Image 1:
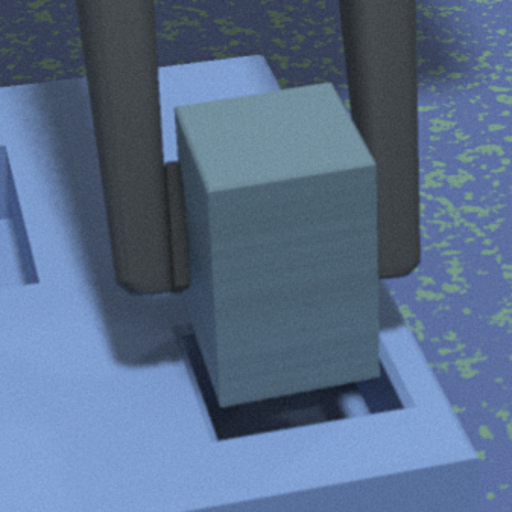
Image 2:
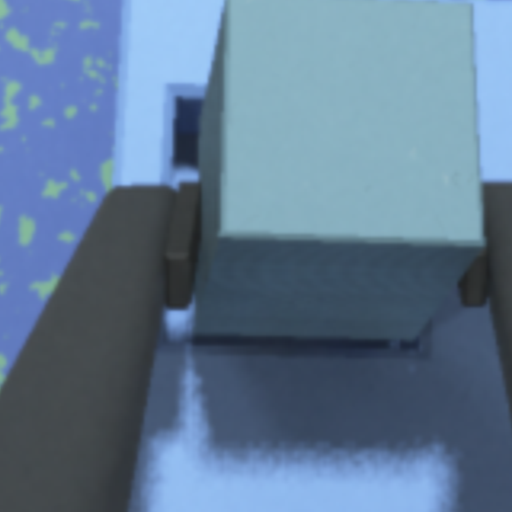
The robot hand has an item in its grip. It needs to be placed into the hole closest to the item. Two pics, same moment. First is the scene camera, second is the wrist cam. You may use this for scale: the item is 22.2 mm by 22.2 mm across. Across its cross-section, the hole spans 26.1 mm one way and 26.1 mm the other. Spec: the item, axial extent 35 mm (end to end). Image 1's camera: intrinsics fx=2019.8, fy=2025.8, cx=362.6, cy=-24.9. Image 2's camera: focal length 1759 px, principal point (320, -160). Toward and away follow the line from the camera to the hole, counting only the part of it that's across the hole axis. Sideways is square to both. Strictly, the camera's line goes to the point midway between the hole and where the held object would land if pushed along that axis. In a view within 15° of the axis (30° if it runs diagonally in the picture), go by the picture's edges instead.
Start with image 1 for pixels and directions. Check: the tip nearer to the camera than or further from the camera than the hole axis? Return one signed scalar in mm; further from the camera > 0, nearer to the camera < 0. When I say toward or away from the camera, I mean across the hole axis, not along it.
+2

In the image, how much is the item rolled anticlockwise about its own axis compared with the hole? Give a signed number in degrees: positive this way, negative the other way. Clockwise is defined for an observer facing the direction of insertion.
0

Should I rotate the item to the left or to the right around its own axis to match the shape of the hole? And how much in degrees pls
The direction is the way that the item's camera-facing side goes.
0°

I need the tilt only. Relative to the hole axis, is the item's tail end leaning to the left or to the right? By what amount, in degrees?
1° left

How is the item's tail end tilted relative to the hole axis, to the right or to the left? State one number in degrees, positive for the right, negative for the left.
-1

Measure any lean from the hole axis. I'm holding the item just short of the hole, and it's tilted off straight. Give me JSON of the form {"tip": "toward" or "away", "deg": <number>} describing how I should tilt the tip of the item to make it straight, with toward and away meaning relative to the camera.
{"tip": "toward", "deg": 3}

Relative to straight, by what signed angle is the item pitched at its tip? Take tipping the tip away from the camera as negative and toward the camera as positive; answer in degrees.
-3°
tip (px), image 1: (281, 346)
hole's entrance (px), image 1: (289, 365)
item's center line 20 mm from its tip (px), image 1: (276, 226)
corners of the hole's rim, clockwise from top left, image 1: (180, 329), (354, 301), (406, 403), (217, 436)
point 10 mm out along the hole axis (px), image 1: (288, 304)
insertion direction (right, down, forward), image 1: [0.00, 0.91, 0.41]
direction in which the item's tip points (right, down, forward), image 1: [0.02, 0.89, 0.45]
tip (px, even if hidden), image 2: (303, 228)
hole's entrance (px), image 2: (294, 217)
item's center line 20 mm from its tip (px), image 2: (329, 167)
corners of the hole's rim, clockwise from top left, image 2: (174, 93), (415, 102), (421, 348), (164, 342)
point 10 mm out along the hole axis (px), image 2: (304, 191)
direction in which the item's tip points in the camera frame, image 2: [-0.13, 0.48, 0.87]
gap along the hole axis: 2 mm
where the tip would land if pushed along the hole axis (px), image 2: (301, 234)
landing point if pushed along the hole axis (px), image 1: (281, 359)
